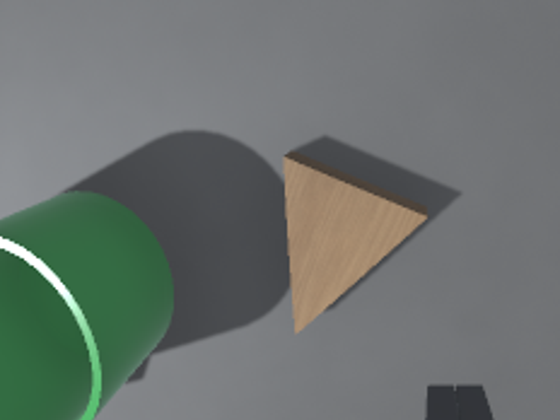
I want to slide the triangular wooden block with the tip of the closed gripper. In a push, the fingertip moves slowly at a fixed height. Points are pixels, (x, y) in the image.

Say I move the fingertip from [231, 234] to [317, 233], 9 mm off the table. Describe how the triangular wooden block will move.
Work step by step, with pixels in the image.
In the image, it goes mostly right.
The center of mass is at [336, 233].
The push's line passes through the center of mass.
Pushing right, through the center of mass, slides it with almost no turn.
Answer: It slides along with almost no turn.
